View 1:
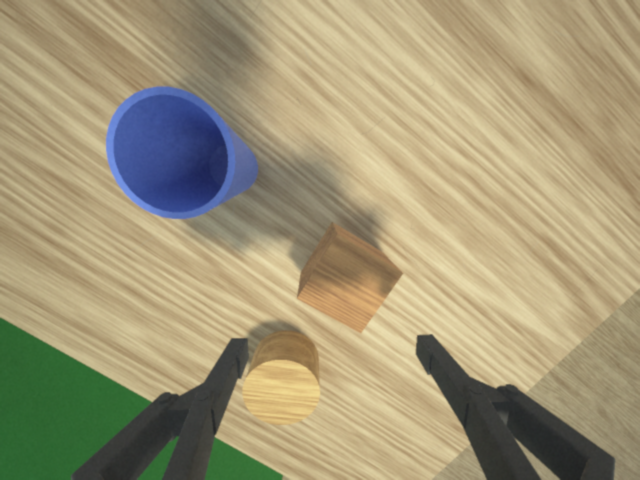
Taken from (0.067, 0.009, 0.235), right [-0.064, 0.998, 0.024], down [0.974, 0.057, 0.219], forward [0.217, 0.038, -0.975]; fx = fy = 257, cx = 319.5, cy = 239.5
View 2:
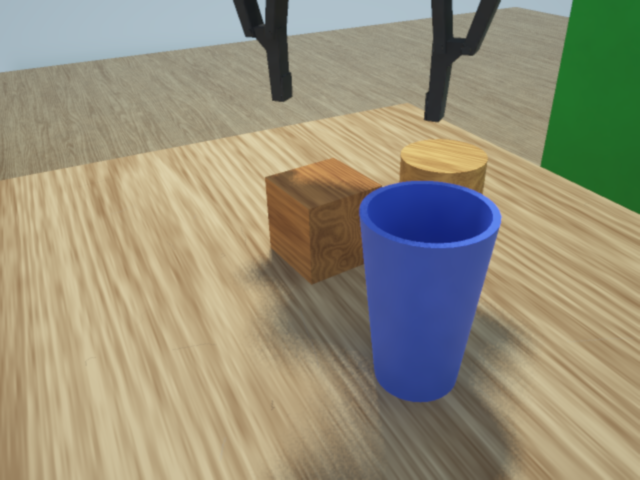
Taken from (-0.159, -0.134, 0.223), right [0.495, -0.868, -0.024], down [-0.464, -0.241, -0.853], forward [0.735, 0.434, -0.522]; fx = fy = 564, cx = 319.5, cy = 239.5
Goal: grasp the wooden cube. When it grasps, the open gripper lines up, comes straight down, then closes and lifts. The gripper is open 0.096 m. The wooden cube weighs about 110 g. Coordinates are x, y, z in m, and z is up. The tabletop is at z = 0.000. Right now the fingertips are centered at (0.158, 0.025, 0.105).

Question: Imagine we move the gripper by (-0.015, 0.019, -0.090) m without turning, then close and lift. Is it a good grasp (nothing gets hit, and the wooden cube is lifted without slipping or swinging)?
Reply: Yes
